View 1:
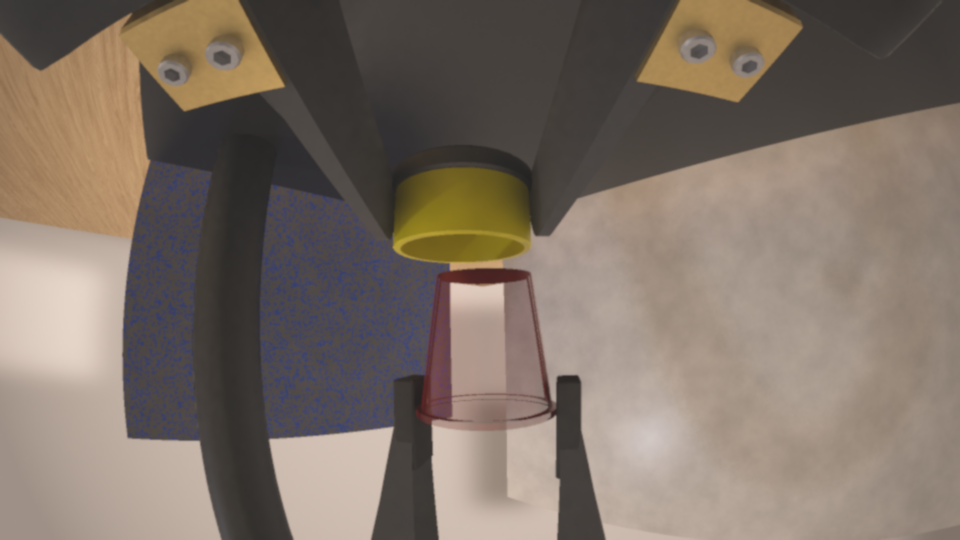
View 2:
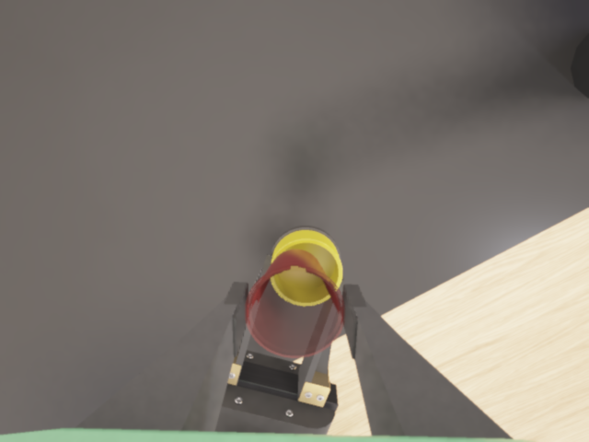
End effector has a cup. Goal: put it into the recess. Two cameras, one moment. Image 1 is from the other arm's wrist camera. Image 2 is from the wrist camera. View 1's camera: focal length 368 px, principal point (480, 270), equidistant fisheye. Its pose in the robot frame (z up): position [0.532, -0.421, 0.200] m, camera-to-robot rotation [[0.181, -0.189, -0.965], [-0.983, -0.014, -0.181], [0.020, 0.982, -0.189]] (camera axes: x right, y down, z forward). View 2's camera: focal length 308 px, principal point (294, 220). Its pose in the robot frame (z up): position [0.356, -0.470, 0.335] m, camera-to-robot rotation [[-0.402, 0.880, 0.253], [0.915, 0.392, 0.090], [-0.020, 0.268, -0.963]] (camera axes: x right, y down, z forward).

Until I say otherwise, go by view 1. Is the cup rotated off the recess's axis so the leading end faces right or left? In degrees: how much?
0°
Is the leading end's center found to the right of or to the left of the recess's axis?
Right
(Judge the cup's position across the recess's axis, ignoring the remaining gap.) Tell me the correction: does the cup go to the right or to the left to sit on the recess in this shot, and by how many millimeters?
To the left, 6 millimeters
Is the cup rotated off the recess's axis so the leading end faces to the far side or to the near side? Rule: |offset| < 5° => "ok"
ok
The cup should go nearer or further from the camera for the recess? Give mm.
Nearer, 2 mm.
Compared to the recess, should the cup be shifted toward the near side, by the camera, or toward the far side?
Toward the near side, 2 mm.
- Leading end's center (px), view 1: (484, 275)
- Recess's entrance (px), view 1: (462, 250)
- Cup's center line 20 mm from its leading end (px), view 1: (485, 341)
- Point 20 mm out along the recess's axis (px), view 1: (463, 316)
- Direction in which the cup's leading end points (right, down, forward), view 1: [-0.02, -0.99, 0.16]
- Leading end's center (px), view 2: (295, 273)
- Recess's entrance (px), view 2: (306, 273)
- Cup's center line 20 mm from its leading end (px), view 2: (295, 290)
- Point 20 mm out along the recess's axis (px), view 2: (307, 289)
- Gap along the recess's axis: 8 mm
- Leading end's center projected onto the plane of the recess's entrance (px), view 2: (295, 268)
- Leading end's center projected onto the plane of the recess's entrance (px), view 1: (483, 251)
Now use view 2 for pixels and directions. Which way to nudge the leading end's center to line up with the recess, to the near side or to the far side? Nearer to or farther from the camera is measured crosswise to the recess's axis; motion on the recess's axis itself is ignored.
Far side
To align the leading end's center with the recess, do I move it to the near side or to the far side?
Far side
